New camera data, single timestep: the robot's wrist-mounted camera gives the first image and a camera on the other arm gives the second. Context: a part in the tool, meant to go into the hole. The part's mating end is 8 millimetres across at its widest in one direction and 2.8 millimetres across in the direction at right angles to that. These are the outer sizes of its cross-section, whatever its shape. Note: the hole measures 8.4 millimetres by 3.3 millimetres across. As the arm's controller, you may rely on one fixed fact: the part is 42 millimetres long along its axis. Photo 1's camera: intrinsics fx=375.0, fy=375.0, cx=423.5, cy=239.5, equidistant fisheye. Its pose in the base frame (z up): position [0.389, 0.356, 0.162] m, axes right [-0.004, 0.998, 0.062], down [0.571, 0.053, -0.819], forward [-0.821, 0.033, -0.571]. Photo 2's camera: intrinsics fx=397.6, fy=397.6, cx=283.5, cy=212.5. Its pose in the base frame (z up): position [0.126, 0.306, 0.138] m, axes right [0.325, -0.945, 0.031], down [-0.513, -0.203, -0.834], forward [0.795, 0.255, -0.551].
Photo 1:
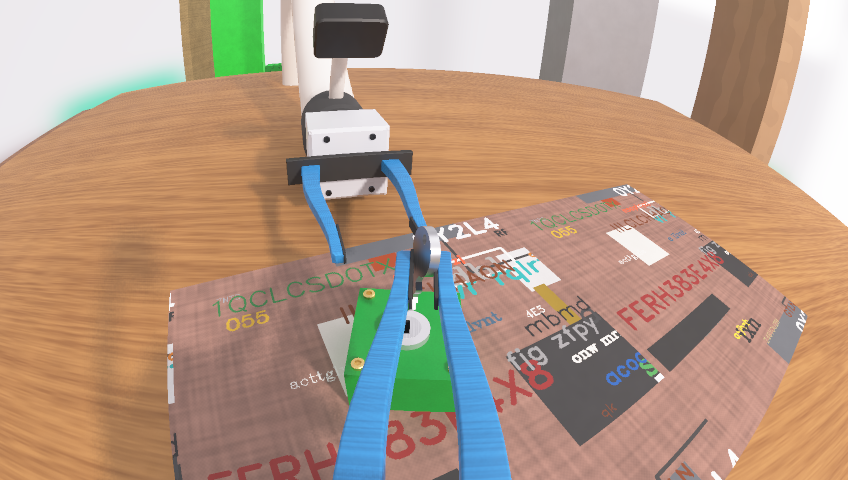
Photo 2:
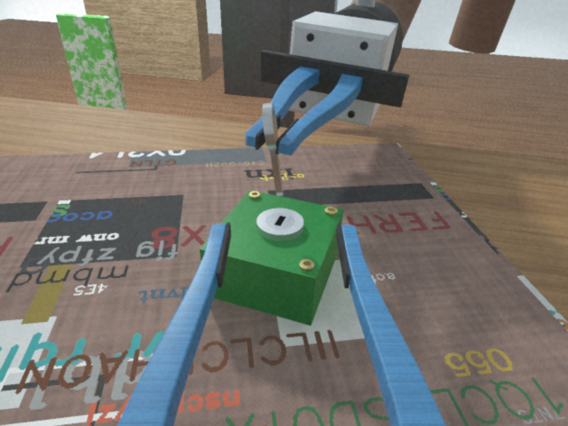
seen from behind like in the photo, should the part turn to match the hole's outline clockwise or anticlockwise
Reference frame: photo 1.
clockwise
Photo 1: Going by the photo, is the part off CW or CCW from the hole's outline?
It's off 17° CCW.
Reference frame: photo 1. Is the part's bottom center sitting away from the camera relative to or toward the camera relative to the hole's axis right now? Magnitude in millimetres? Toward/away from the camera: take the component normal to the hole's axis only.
Toward, 1.6 mm
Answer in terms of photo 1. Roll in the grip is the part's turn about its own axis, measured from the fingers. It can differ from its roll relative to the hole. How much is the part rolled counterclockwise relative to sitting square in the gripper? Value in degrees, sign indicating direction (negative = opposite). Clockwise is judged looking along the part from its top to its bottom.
17
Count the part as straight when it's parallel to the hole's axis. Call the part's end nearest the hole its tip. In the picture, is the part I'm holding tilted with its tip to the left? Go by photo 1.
Yes
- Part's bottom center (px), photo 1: (409, 309)
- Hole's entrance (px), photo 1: (406, 326)
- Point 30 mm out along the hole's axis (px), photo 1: (408, 277)
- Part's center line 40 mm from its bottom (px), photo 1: (430, 234)
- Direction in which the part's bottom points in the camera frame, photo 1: [-0.22, 0.80, 0.56]
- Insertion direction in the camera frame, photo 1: [-0.06, 0.82, 0.57]
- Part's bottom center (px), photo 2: (280, 194)
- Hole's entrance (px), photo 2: (280, 220)
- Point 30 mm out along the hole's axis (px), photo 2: (282, 163)
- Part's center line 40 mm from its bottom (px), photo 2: (268, 107)
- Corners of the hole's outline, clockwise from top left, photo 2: (279, 215), (286, 216), (280, 226), (273, 224)
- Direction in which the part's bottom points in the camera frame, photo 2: [0.12, 0.86, 0.50]
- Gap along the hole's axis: 13.4 mm
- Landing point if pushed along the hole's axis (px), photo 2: (279, 218)
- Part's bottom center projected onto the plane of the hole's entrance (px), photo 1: (408, 329)
